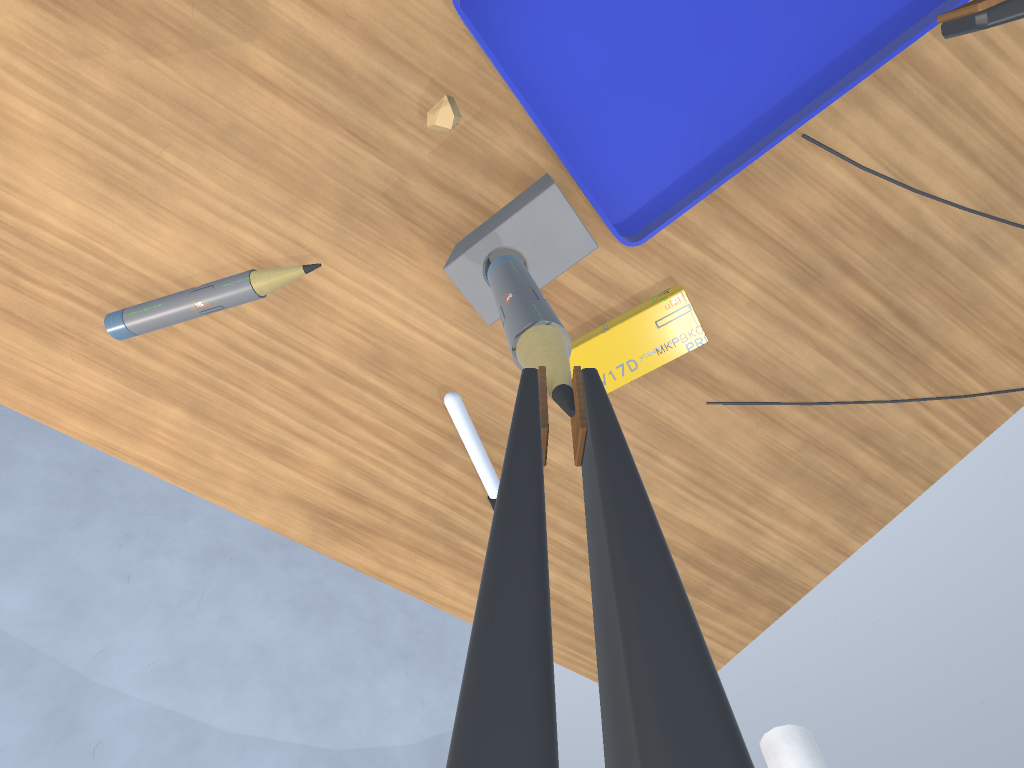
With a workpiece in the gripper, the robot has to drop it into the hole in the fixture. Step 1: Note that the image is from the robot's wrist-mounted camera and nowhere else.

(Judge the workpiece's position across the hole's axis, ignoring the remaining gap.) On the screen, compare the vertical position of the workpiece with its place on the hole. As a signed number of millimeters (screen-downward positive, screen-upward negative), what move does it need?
+2.7 mm
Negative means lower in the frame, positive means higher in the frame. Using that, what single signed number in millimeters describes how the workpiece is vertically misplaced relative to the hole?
+2.7 mm
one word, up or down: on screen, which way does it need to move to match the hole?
down
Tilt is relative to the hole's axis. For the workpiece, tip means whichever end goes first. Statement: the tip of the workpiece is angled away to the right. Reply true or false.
false
